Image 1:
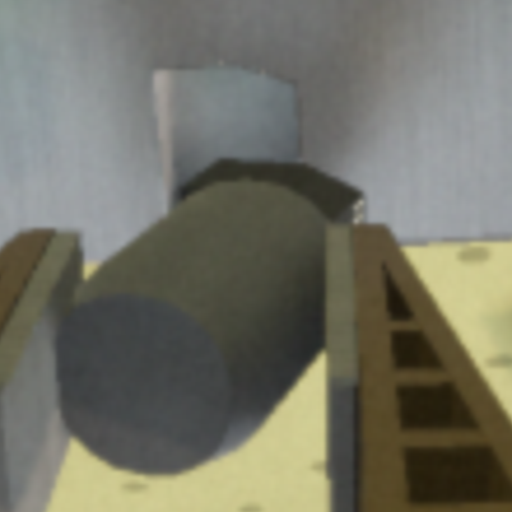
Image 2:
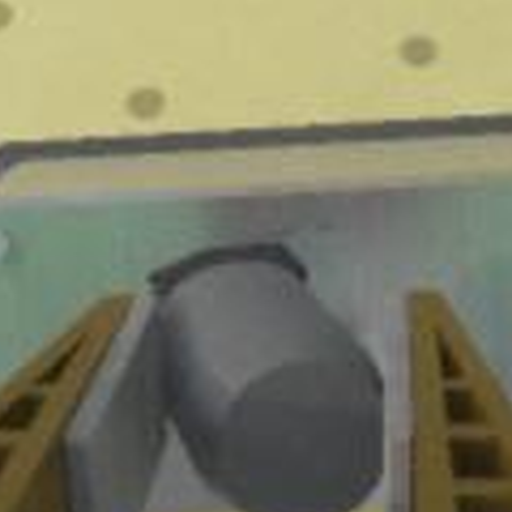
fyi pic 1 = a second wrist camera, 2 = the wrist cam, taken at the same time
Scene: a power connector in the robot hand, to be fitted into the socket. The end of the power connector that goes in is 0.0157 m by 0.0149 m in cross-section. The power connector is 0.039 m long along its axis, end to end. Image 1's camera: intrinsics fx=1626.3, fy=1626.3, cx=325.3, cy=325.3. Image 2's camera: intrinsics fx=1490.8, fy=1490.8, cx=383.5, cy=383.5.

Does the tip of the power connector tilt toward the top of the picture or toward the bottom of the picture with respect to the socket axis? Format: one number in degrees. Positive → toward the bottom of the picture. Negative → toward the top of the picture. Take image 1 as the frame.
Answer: -1
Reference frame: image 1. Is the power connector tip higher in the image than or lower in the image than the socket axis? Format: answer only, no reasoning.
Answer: lower
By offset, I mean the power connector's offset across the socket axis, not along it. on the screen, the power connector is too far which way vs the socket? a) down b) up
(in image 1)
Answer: a
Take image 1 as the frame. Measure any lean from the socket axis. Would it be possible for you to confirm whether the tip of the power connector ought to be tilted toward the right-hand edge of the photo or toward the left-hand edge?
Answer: It ought to be tilted toward the left-hand edge.
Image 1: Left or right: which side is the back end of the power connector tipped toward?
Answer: Left
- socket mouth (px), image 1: (228, 139)
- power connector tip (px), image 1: (293, 238)
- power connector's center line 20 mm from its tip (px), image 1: (224, 305)
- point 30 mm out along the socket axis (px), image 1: (211, 216)
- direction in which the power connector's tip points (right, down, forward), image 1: [0.29, -0.35, 0.89]
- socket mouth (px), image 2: (299, 294)
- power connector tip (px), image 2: (218, 317)
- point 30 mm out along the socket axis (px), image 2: (284, 378)
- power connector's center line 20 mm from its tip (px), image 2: (257, 375)
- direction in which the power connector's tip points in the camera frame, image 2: [-0.29, -0.32, 0.90]
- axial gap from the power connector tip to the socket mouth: 23 mm
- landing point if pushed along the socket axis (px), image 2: (237, 260)
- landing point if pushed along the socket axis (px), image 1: (297, 178)
